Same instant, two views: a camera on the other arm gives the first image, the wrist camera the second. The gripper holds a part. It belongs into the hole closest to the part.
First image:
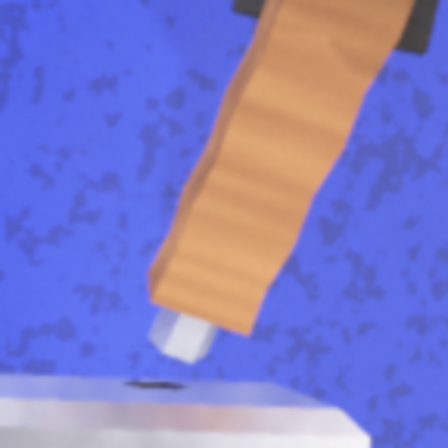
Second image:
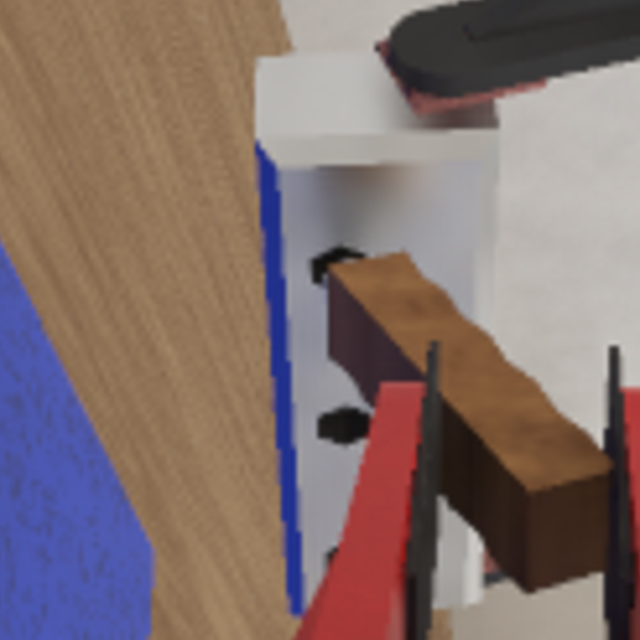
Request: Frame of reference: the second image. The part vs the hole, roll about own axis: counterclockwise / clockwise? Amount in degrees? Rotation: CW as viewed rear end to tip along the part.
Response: Clockwise, 4 deg

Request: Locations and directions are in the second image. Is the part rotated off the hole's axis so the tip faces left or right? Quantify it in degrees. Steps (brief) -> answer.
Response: Tip at (348, 283)
30 mm back along its center line: (477, 427)
If it were straight, that would be at (360, 521)
The difference has a component of 120.6 px right
At about 11.66 px/mm, that's 120.6 / 11.66 = 10.3 mm
Its rear end leans asin(10.3 / 30) = 20° that way, so its tip points left
Final answer: Left, 20 deg

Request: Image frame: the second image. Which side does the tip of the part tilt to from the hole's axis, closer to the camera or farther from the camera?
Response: Farther

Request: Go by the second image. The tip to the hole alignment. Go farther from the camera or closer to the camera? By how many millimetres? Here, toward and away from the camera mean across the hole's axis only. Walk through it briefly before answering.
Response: The second image: tip at (348, 283), hole at (340, 269)
The first image: tip at (175, 347), hole at (154, 385)
Let g be the gap along the axis, d the offset away from the second image's camera, and s the offset to the right in the second image
s ≈ 0.8 mm
In the second image it looks 1.5 mm out along the axis: 0.68 g + 0.73 d = 1.5
In the first image it looks 3.9 mm out along the axis: 0.99 g - 0.02 d - 0.11 s = 3.9
Solving: g = 4.0 mm, d = -1.7 mm
Final answer: Farther, 1.7 mm
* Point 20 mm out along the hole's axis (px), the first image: (170, 182)
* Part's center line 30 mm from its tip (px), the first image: (316, 45)
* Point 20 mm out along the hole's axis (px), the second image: (346, 414)
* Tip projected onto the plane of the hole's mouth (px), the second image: (347, 257)
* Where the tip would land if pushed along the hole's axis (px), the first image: (172, 386)
